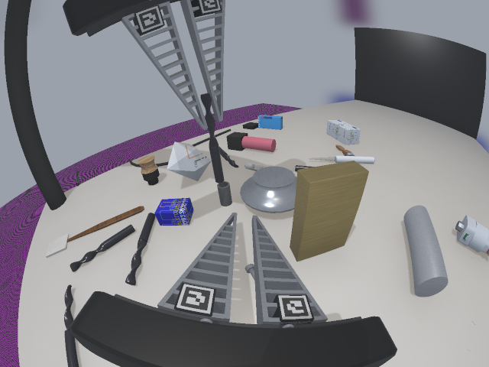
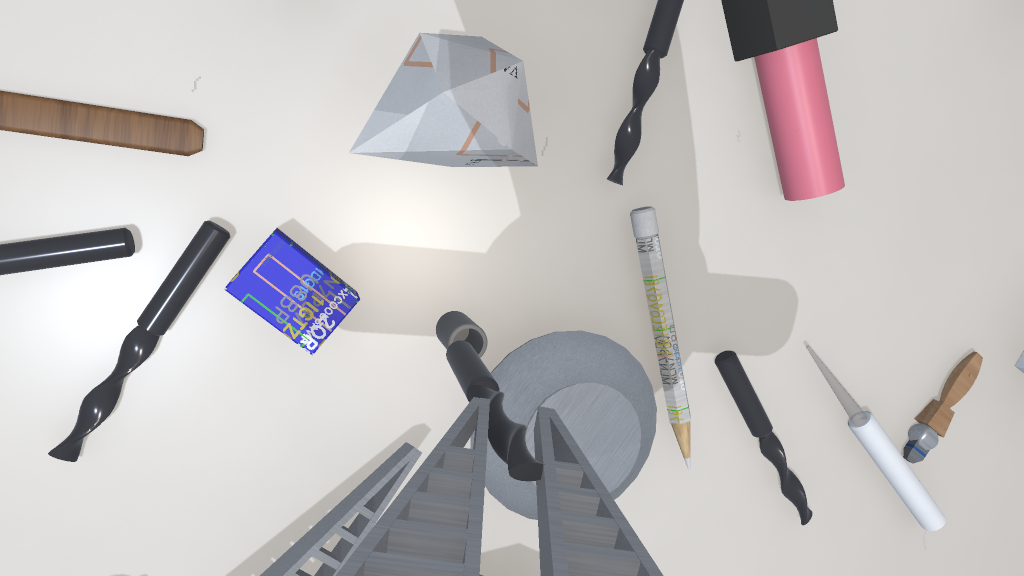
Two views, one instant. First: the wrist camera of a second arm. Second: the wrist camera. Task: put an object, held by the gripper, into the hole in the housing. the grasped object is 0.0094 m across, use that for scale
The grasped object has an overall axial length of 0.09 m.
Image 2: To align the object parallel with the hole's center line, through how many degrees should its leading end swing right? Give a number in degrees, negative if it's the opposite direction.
-2.3
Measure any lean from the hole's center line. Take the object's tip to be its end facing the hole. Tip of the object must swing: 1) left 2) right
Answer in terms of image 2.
1
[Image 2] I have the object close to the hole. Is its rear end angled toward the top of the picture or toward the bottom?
Bottom
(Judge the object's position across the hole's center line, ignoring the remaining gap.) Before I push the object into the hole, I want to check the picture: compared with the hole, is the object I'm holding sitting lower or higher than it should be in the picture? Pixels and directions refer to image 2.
lower
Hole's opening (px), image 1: (223, 184)
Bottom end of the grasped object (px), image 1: (219, 181)
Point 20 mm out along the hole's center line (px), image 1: (220, 168)
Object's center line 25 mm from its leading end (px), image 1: (216, 160)
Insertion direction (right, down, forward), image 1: [0.08, 0.85, 0.53]
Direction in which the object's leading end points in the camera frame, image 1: [0.08, 0.81, 0.58]
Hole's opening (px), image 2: (468, 343)
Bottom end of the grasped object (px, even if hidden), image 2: (459, 353)
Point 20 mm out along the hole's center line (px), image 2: (481, 357)
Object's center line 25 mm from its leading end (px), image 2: (473, 376)
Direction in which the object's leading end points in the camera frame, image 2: [-0.23, -0.19, 0.95]
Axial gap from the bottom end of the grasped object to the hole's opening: 7 mm
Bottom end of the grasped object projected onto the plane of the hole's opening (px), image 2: (455, 348)
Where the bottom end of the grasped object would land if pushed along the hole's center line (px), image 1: (220, 186)
